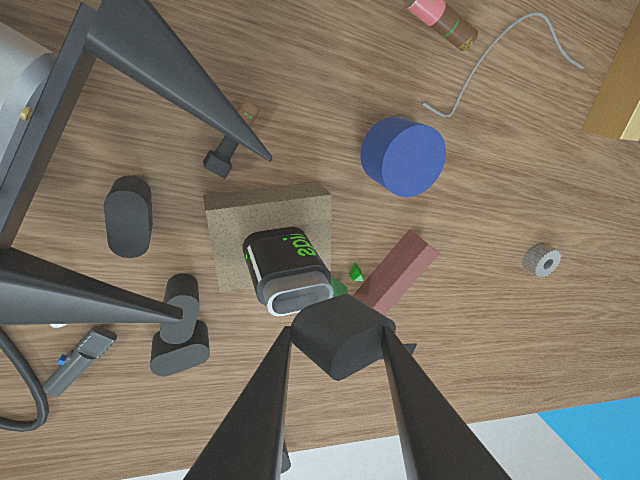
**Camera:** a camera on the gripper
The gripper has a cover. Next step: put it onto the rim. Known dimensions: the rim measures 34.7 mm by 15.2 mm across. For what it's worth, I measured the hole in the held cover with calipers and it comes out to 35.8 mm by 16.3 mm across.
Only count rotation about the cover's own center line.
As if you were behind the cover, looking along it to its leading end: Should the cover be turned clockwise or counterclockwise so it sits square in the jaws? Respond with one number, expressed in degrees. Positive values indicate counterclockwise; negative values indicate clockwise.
10
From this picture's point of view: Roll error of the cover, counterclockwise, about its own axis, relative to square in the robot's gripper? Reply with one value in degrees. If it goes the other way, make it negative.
-10
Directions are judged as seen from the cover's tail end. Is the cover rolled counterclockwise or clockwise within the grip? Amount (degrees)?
Clockwise, 10 degrees
